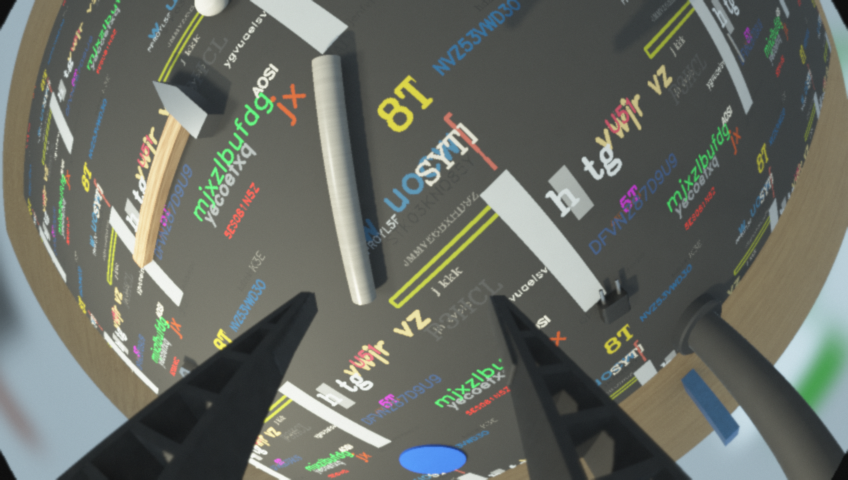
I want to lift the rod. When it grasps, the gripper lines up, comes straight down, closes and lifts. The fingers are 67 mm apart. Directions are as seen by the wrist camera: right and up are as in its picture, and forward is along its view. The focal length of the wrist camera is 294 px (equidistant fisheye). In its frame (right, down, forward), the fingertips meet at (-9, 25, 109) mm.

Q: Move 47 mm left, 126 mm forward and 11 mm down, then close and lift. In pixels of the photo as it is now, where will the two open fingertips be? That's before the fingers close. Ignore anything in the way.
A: (318, 282) and (396, 284)

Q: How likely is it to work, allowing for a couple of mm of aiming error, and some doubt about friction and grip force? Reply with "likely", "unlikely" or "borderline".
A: borderline

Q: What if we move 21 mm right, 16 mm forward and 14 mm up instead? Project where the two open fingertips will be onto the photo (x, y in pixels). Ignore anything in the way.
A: (374, 263) and (527, 263)

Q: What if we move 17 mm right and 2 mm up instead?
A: (358, 299) and (530, 299)

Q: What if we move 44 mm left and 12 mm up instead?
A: (228, 267) and (371, 273)

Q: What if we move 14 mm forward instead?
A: (327, 295) and (481, 297)
